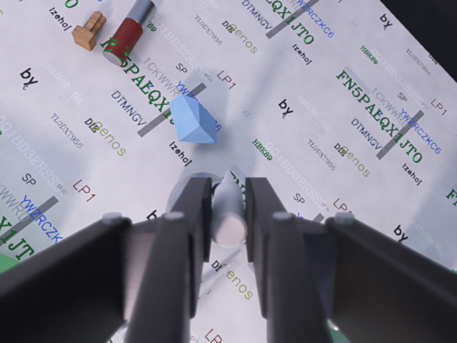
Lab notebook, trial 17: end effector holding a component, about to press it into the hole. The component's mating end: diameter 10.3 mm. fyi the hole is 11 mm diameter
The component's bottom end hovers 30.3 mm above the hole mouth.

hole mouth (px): [220, 191]
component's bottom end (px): [228, 171]
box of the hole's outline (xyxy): [211, 182, 228, 199]
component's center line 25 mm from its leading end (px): [228, 182]
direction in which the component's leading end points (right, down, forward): [0.00, -0.22, 0.98]
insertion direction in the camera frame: [-0.20, 0.22, 0.95]
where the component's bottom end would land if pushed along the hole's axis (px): [219, 181]
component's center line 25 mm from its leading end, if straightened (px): [238, 160]
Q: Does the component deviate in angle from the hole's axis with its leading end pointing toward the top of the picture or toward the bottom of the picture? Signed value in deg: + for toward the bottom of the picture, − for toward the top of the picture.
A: -25
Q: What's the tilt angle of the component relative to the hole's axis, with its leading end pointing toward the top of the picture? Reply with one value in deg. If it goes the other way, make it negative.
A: 25
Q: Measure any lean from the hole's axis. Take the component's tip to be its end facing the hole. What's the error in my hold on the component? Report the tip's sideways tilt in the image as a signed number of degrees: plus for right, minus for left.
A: 10°
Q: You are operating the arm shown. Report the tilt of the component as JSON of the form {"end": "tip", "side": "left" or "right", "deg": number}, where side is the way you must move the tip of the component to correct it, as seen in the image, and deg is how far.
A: {"end": "tip", "side": "left", "deg": 10}
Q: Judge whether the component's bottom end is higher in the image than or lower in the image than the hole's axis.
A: higher
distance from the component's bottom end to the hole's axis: 6.2 mm
